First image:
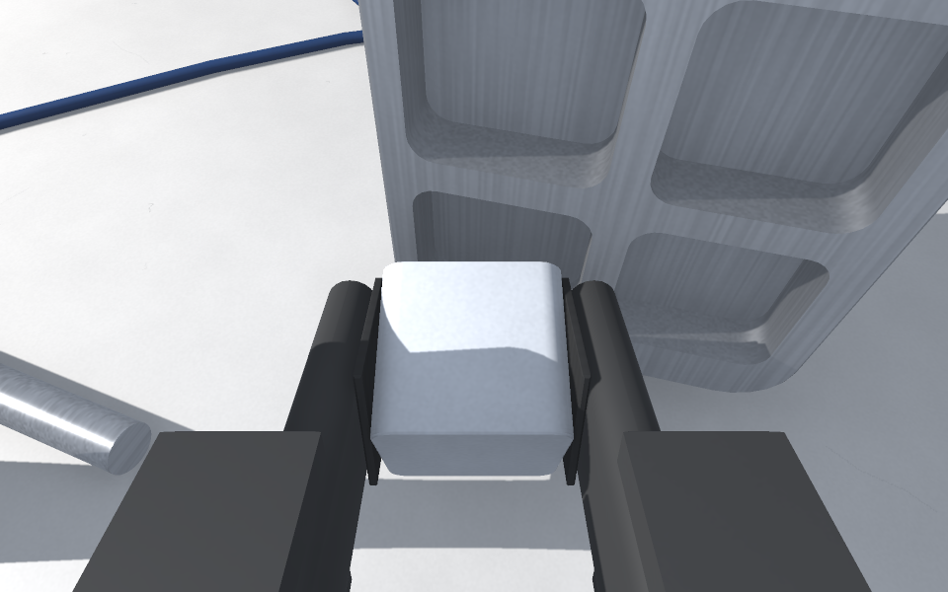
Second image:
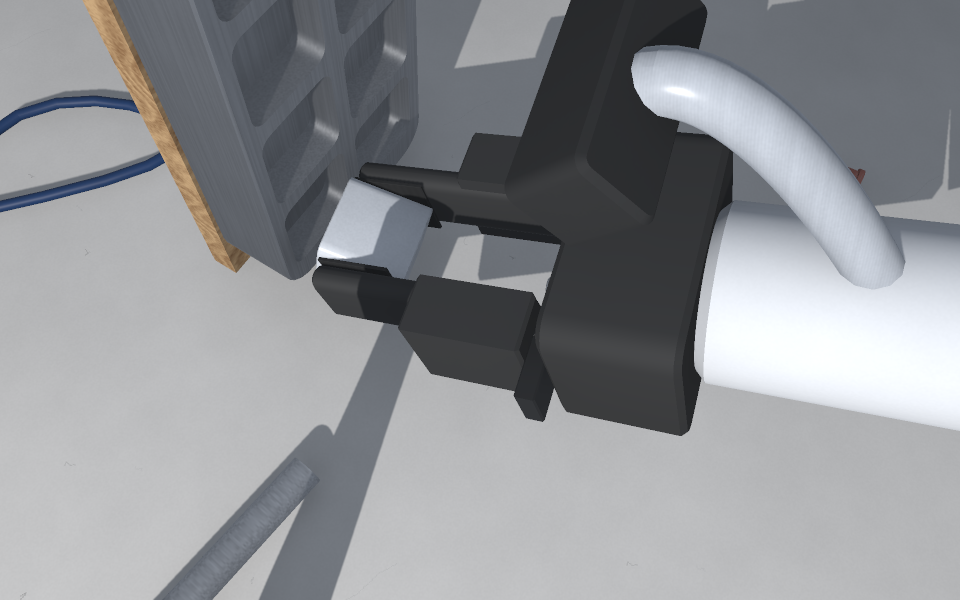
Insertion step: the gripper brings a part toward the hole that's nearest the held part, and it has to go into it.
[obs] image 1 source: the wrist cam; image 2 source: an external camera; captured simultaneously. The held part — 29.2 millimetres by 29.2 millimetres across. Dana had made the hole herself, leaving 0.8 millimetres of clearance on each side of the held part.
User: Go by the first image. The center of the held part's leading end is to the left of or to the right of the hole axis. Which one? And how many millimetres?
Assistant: Left, 2.4 mm
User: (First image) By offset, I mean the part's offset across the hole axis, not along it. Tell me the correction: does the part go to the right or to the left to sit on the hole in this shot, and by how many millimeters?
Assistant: To the right, 2.4 millimeters
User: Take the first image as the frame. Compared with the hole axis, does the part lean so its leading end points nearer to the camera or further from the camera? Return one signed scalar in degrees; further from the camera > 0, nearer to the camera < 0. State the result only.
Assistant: -7
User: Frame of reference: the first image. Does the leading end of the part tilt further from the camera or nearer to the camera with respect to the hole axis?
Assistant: Nearer
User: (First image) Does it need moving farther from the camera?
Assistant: No.
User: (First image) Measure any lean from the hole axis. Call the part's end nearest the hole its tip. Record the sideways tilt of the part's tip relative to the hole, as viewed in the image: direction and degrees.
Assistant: Left, 15°
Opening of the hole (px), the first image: (497,264)
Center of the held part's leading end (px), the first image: (472,302)
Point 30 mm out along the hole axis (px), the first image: (454,410)
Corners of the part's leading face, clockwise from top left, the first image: (380,260), (564,260), (544,335), (399,335)
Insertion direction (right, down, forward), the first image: [0.24, -0.78, 0.58]
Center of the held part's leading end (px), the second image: (333,231)
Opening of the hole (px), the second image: (319,208)
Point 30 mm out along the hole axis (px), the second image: (396,253)
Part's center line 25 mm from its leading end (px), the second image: (405,258)
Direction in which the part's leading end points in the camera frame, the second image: [-0.93, -0.36, -0.06]
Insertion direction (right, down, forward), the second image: [-0.85, -0.49, 0.18]
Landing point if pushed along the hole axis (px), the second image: (315,220)
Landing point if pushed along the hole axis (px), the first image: (481,272)
